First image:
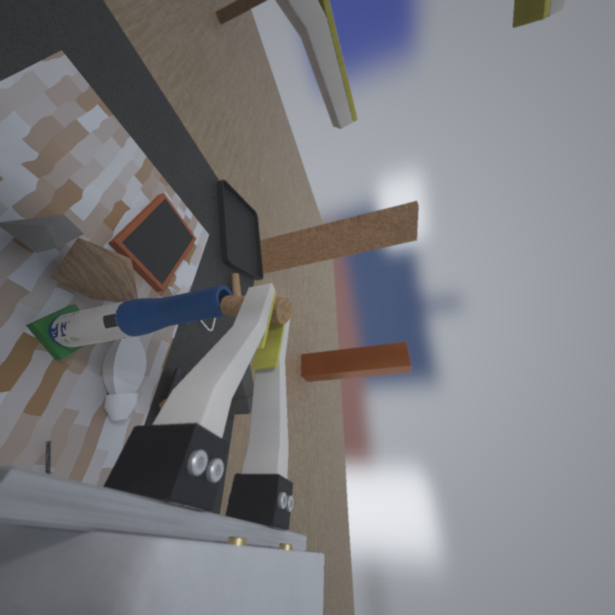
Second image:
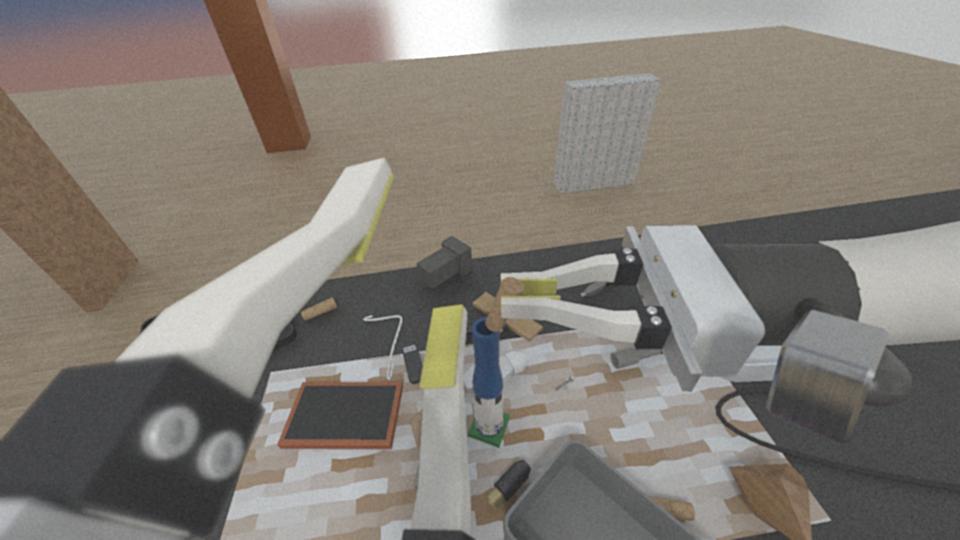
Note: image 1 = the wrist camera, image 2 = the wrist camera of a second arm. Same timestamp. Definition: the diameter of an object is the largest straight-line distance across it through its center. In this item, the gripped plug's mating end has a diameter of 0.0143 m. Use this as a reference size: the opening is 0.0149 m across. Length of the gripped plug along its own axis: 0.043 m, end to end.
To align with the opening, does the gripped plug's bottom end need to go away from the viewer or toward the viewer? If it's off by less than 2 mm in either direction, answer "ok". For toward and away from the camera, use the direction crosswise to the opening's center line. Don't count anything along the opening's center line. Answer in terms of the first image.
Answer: away
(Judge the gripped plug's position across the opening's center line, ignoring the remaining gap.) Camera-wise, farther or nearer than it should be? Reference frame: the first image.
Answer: Nearer
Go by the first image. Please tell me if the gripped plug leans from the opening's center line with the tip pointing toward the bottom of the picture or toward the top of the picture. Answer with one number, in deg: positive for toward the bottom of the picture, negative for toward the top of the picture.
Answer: -11
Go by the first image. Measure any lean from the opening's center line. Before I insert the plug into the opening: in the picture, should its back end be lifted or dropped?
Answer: Lifted
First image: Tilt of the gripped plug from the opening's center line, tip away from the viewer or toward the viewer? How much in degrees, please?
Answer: 14 degrees away
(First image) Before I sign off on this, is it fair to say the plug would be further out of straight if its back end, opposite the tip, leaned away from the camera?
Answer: No
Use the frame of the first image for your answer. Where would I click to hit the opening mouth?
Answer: x=225, y=300
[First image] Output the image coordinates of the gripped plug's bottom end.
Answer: x=228, y=305
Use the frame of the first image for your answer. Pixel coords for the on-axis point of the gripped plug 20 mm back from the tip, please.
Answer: x=252, y=307
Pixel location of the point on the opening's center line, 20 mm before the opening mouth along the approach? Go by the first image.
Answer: x=252, y=295
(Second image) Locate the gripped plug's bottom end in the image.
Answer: x=493, y=324
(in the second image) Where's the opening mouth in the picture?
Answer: x=485, y=327
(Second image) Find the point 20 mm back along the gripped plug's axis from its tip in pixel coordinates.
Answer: x=502, y=306
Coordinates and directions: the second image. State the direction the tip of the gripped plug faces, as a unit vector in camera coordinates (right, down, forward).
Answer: [-0.27, 0.72, 0.64]
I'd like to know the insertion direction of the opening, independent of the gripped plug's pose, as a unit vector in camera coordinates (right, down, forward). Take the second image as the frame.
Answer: [0.04, 0.76, 0.65]
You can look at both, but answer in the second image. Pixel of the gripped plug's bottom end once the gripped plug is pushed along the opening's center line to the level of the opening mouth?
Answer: x=493, y=327
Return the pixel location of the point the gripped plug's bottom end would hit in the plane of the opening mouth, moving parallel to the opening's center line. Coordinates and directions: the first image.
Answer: x=222, y=306
